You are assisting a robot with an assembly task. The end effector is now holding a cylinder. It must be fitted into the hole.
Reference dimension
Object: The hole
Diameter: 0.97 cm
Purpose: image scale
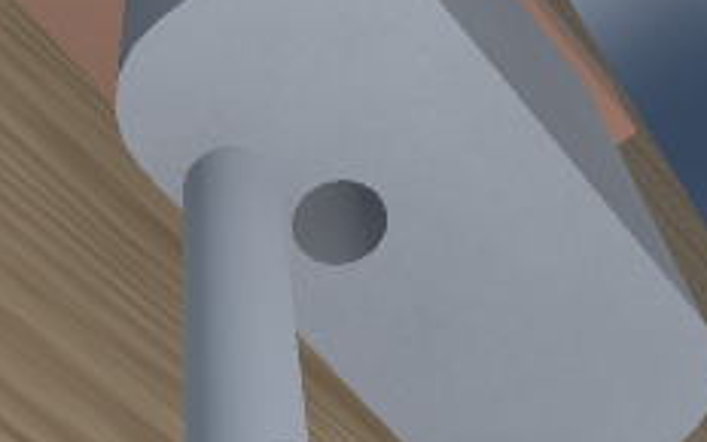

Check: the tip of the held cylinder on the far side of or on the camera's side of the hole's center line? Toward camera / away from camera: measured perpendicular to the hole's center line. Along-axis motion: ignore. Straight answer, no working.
Camera's side
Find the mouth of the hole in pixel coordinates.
(339, 222)
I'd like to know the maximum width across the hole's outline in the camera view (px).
97
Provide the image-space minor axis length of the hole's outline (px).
83
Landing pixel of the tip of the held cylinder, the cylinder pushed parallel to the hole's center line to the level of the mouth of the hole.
(231, 187)
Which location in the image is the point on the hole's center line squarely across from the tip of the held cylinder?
(340, 223)
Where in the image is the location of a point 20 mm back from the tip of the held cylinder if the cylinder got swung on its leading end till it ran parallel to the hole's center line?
(236, 311)
